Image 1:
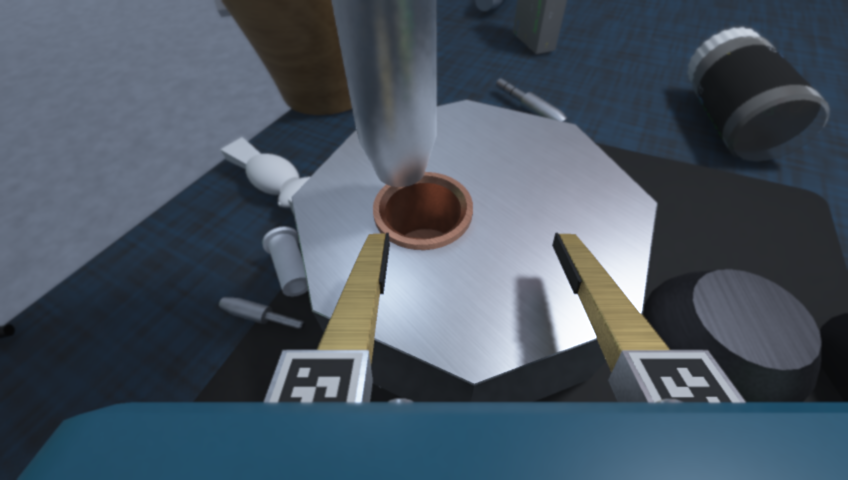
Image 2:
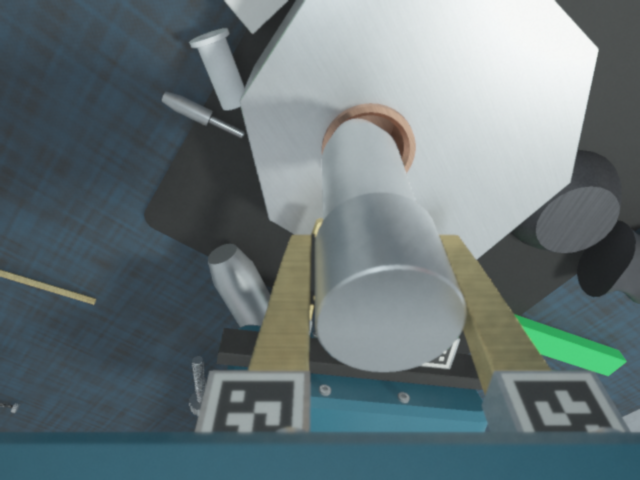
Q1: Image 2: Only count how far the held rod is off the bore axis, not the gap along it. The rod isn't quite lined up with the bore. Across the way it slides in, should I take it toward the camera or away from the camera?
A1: away
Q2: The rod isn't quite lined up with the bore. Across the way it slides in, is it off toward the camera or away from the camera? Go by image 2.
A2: toward
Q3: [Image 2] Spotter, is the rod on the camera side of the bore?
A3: Yes
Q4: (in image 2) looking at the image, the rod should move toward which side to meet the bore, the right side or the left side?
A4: the right side
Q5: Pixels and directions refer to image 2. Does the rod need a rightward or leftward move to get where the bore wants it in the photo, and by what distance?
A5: Rightward, 3.7 mm
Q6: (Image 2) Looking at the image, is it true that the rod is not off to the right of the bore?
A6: Yes
